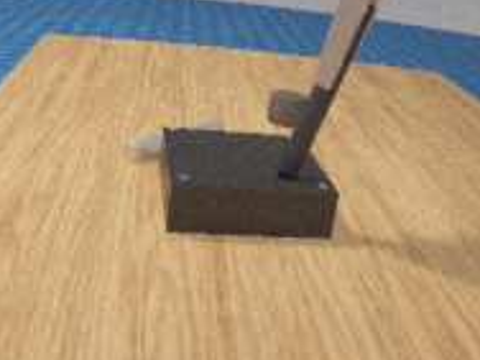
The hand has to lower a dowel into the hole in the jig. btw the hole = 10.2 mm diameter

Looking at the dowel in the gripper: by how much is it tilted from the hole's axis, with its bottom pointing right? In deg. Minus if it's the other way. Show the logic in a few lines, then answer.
Bottom at (286, 170)
30 mm back along its center line: (317, 106)
If it were straight, that would be at (297, 101)
The difference has a component of 20.5 px right
At about 2.48 px/mm, that's 20.5 / 2.48 = 8.3 mm
Its upper end leans asin(8.3 / 30) = 16° that way, so its bottom points left
Answer: -16
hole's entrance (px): (287, 176)
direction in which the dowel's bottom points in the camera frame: [-0.37, 0.85, 0.37]
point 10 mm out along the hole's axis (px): (290, 153)
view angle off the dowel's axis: 73°
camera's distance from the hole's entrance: 29.1 cm
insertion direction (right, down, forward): [-0.10, 0.92, 0.39]
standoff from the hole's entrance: 2.3 mm
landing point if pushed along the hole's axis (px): (285, 175)
